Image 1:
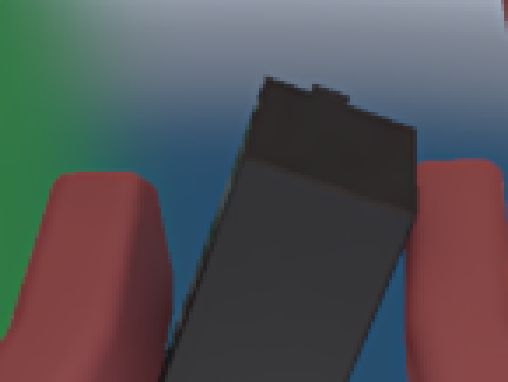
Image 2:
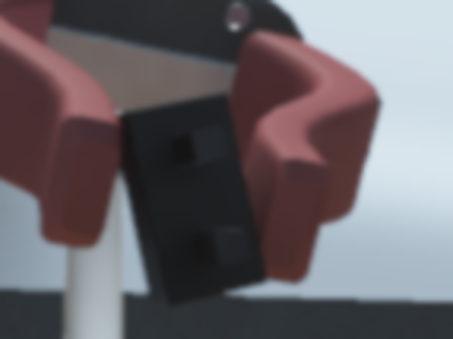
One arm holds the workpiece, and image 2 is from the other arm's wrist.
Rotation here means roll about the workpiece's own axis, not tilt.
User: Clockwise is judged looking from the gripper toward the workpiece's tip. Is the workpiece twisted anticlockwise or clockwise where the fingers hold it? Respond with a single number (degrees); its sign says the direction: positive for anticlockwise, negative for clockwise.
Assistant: -23
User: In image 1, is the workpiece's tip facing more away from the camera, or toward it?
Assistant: away
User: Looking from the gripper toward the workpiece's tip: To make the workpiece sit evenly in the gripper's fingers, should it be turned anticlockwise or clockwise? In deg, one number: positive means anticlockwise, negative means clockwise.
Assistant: 23
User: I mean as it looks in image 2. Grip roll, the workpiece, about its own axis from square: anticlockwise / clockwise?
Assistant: anticlockwise
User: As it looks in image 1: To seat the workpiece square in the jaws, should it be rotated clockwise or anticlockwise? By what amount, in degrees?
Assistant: anticlockwise, 23°
